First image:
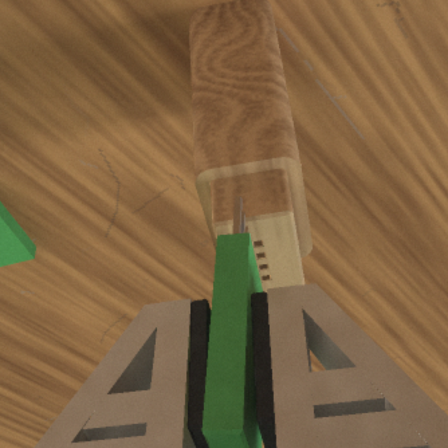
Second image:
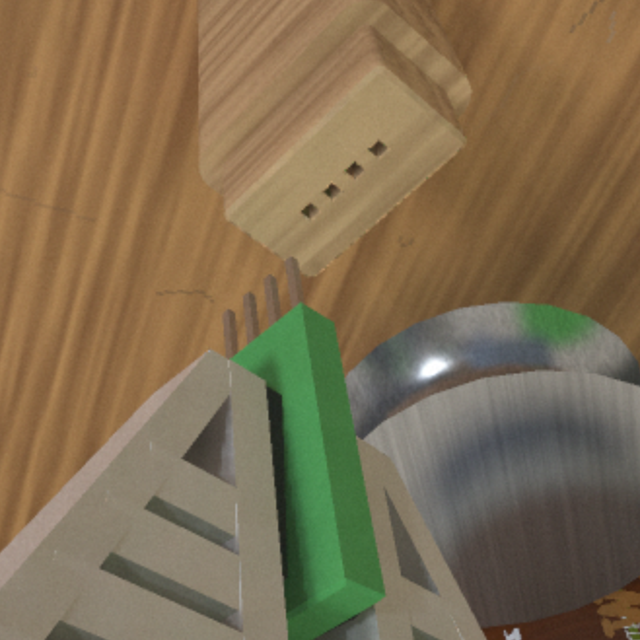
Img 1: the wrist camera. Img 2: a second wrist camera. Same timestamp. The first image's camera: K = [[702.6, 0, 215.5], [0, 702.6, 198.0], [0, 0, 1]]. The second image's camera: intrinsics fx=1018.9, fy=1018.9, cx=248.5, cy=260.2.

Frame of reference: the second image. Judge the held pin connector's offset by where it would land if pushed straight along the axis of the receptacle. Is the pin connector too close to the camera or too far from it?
Too far

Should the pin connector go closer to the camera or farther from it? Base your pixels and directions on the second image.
Closer

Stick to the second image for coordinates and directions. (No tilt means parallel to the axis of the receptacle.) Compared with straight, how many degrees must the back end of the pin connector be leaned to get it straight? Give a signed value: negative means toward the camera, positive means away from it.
-6°

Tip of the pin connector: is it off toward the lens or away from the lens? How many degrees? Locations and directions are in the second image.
Toward the lens, 6°

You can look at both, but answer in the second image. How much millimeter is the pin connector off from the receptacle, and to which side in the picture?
8.0 mm to the left

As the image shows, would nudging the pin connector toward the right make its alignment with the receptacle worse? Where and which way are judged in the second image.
No
